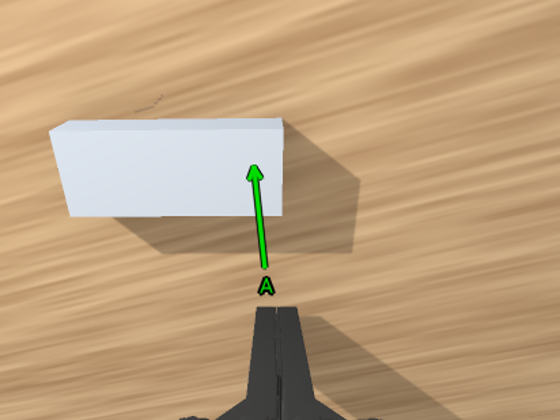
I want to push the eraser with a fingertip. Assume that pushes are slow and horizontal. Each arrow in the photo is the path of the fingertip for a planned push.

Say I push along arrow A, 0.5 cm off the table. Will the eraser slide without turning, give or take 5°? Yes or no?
No
